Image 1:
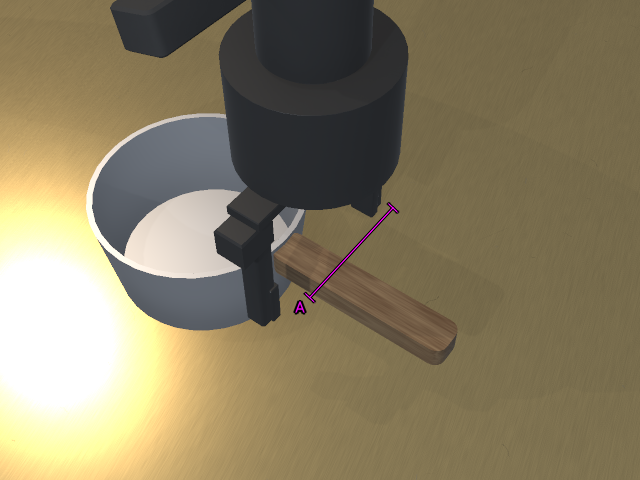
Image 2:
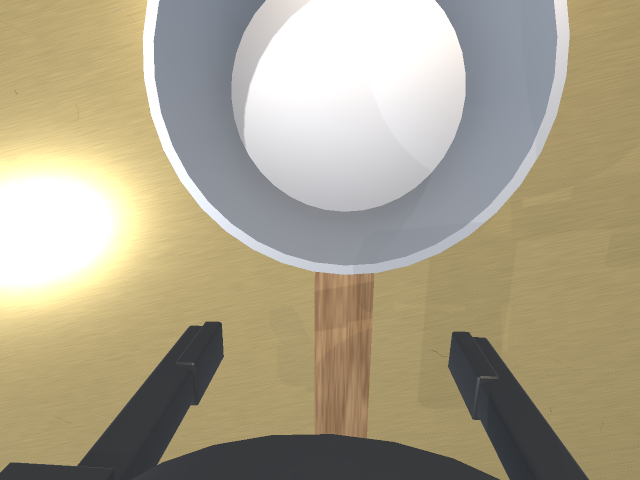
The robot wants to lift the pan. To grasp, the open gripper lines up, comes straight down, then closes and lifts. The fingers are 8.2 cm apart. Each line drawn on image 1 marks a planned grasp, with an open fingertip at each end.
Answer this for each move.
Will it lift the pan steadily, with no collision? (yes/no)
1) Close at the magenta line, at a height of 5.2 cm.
no
